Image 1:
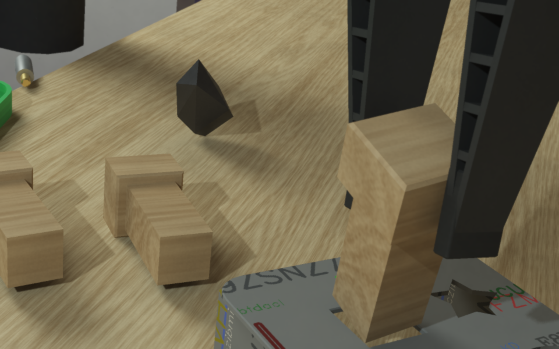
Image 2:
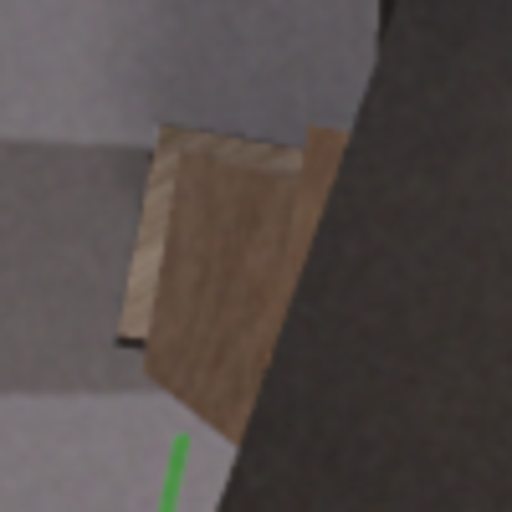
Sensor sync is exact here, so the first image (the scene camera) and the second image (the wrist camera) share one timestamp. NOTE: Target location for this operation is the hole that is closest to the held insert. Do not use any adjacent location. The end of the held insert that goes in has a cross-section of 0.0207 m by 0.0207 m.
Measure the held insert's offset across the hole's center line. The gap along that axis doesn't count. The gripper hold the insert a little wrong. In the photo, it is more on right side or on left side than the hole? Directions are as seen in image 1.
Left side
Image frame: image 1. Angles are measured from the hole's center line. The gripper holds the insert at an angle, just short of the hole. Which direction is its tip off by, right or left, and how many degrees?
Left, 3.5 degrees
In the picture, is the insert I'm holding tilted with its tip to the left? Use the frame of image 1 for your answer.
Yes
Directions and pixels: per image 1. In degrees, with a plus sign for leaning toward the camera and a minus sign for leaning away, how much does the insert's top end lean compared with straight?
+17.7°
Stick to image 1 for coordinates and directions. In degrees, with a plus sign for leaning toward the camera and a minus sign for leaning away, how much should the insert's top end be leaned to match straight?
-17.7°
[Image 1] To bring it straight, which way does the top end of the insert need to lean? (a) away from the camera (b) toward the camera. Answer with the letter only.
a
